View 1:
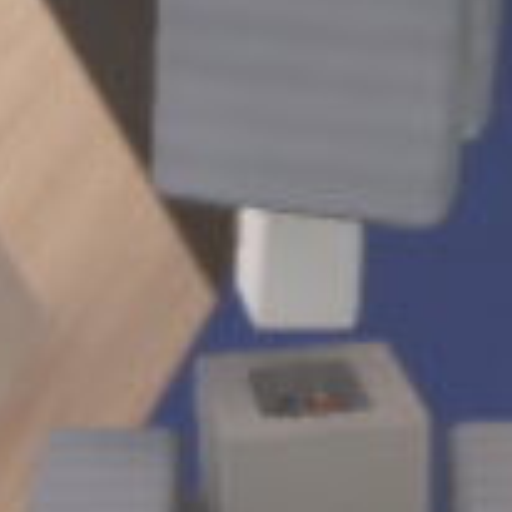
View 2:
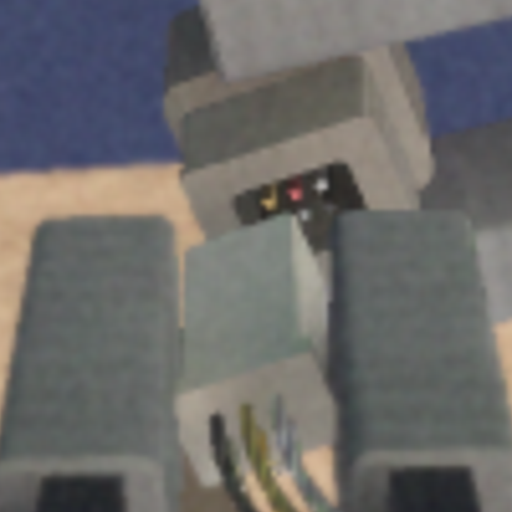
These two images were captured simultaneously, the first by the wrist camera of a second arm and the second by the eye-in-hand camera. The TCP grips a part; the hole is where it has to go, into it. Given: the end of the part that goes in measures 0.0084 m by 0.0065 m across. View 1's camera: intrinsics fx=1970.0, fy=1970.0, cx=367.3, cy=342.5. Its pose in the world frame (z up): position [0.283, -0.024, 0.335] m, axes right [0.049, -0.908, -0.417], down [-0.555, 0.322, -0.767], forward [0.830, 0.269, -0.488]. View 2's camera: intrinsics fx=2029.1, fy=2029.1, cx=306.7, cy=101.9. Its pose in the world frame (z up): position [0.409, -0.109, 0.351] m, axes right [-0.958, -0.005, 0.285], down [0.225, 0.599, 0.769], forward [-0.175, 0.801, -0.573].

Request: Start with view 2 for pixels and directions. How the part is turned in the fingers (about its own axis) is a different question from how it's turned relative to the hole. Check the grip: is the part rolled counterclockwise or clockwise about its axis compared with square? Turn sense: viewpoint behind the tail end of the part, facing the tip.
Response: Counterclockwise
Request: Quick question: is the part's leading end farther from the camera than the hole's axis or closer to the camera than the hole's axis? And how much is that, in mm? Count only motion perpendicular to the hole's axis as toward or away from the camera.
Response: 1.3 mm farther
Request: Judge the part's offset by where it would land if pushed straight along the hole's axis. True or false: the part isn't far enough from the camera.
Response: False
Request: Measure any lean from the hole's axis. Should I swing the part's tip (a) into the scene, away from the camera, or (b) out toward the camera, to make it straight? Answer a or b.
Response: b
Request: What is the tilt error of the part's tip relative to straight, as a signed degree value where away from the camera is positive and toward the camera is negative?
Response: +5°
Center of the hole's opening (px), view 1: (307, 388)
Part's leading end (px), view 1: (295, 306)
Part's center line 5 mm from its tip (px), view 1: (300, 232)
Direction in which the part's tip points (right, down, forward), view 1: [-0.08, 0.93, 0.36]
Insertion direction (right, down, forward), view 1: [0.02, 0.94, 0.35]
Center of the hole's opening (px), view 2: (304, 215)
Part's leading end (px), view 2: (253, 265)
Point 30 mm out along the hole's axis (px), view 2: (320, 496)
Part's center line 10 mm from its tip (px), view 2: (254, 341)
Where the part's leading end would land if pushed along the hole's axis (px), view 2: (252, 232)
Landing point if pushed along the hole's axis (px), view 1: (297, 366)
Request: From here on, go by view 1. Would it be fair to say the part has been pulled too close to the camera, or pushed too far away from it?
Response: pushed
